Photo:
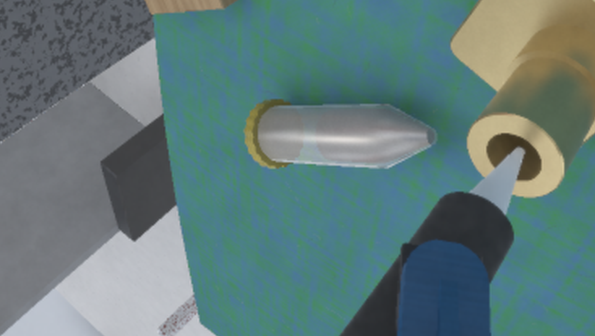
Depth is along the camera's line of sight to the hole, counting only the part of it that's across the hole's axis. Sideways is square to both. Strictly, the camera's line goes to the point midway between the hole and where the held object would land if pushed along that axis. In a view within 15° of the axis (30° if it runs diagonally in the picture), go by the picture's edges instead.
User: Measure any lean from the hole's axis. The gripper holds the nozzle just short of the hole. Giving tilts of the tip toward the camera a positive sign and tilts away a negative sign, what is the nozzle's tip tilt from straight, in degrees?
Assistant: -2°
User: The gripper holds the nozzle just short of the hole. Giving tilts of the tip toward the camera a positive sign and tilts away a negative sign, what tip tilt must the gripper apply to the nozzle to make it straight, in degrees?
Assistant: +2°
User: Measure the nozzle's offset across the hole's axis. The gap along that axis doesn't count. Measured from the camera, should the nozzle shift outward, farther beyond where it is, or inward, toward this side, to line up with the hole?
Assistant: Outward
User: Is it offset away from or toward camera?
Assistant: Toward
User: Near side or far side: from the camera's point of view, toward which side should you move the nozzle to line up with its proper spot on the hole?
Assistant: Far side
